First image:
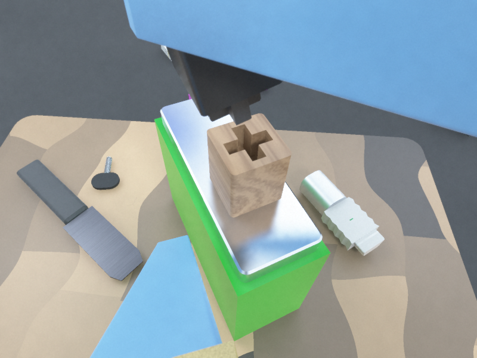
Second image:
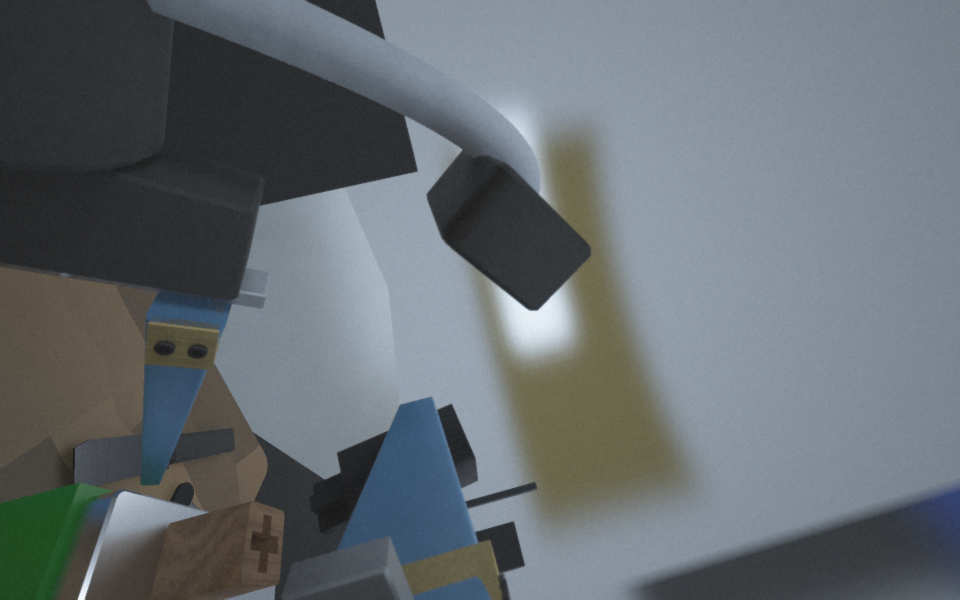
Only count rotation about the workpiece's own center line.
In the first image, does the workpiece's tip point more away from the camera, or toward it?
away
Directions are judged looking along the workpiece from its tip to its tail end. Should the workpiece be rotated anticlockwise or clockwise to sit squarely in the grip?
anticlockwise
